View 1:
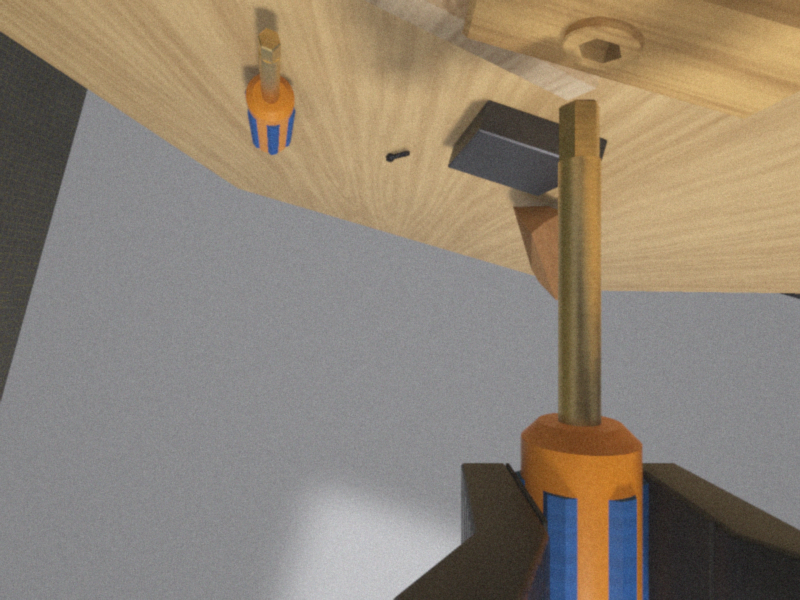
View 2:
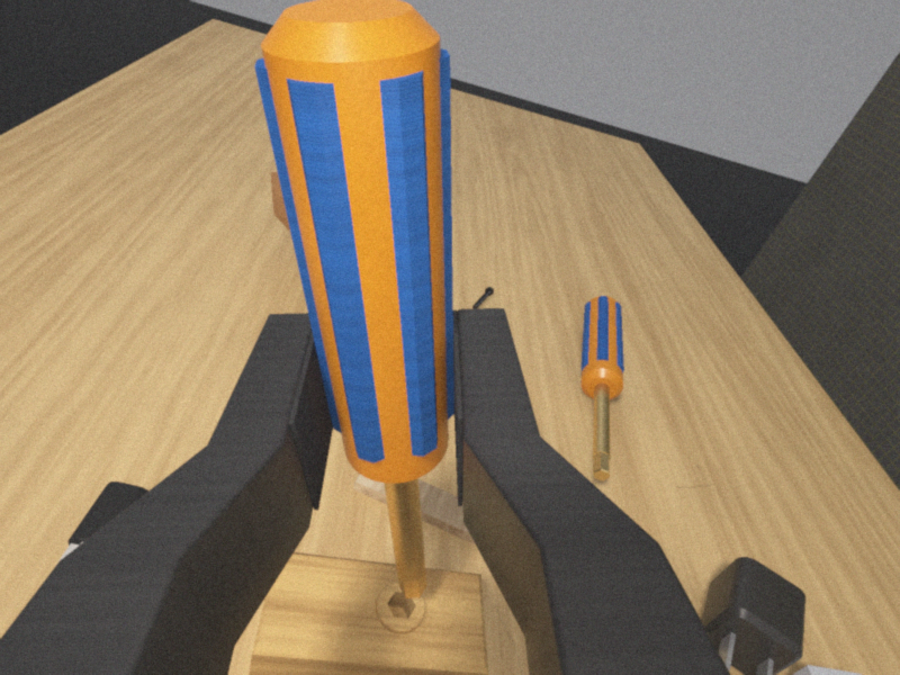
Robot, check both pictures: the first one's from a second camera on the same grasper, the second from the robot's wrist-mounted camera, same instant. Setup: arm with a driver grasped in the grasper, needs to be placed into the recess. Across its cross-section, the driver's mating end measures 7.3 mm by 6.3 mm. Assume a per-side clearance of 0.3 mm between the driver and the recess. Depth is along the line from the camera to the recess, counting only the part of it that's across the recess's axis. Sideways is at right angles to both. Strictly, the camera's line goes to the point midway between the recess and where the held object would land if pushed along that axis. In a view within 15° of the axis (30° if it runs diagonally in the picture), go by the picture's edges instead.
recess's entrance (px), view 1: (599, 51)
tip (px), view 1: (579, 105)
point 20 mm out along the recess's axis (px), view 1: (567, 159)
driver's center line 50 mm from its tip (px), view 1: (579, 385)
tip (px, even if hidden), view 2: (413, 586)
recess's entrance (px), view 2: (401, 604)
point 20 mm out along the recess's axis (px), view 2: (418, 567)
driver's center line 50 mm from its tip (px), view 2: (399, 469)
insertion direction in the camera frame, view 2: [-0.27, 0.76, 0.60]
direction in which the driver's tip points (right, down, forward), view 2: [0.01, 0.77, 0.64]
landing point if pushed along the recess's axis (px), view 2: (404, 605)
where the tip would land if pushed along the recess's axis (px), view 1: (595, 50)
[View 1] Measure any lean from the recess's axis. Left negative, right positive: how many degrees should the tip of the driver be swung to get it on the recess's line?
16°
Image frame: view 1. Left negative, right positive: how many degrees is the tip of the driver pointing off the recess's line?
-16°
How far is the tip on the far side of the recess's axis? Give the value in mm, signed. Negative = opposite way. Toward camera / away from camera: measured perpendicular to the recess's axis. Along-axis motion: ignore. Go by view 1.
0
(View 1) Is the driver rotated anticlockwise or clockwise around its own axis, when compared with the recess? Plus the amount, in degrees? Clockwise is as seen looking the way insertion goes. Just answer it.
0°
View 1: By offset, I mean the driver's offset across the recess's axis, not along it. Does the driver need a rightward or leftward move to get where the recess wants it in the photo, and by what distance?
Rightward, 1 mm
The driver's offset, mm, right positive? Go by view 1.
-1 mm
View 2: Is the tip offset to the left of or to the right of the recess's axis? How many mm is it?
right, 1 mm
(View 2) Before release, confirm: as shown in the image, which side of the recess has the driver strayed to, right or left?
Right
